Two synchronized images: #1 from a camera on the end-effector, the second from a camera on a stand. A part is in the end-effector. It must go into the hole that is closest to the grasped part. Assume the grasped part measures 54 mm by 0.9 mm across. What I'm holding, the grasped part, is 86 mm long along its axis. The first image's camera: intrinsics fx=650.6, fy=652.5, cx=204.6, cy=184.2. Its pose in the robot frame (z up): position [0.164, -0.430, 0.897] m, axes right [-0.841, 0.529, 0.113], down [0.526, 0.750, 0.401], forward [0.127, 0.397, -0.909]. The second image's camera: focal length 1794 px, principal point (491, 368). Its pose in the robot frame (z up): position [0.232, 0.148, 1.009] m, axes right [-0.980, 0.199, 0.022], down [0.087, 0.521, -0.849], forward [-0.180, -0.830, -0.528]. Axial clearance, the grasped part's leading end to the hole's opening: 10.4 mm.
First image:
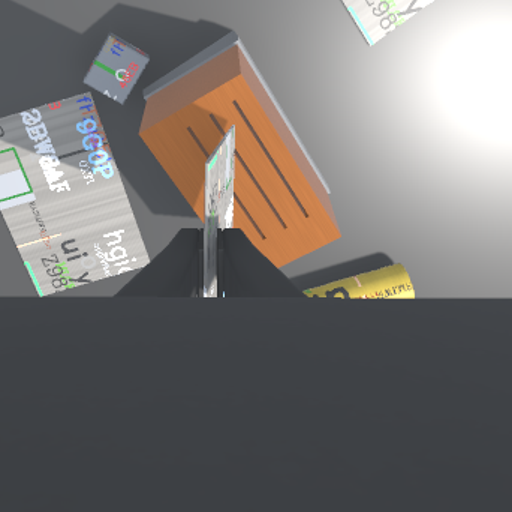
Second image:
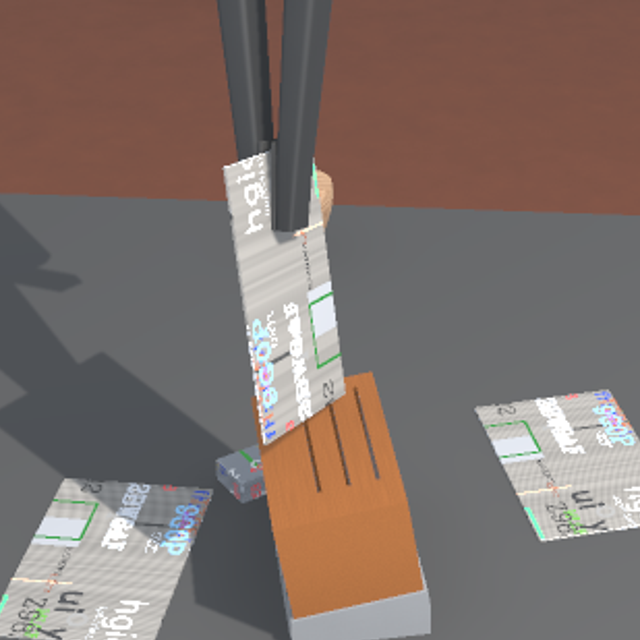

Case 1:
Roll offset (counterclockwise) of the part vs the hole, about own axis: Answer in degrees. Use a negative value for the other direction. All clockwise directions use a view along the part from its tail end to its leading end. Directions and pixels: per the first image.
-32
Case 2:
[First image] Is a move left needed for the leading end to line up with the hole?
Yes
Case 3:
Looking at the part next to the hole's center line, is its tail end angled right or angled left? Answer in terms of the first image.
Left
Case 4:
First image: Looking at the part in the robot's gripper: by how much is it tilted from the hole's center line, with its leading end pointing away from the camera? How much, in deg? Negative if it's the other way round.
+18
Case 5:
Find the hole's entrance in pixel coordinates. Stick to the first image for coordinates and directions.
(228, 185)
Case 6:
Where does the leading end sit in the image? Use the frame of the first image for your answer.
(232, 201)
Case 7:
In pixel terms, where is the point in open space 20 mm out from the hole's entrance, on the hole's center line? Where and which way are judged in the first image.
(229, 213)
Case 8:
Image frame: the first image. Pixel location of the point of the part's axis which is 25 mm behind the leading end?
(226, 218)
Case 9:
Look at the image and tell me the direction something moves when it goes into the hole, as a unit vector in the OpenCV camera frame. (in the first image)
[0.01, -0.47, 0.88]
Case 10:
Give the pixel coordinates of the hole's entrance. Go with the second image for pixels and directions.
(309, 443)
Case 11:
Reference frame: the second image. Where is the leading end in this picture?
(306, 418)
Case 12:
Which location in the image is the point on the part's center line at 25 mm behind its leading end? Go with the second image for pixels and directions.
(295, 343)
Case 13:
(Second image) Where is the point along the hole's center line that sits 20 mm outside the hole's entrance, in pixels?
(298, 392)
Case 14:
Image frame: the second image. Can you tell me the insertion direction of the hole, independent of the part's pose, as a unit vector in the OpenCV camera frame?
[0.12, 0.83, 0.55]
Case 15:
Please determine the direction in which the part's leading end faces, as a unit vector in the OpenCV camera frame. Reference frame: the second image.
[0.11, 0.96, 0.26]
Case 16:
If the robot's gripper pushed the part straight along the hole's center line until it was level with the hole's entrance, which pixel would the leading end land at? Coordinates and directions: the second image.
(312, 445)
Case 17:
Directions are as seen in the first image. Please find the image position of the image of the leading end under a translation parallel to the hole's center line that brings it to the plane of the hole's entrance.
(231, 187)
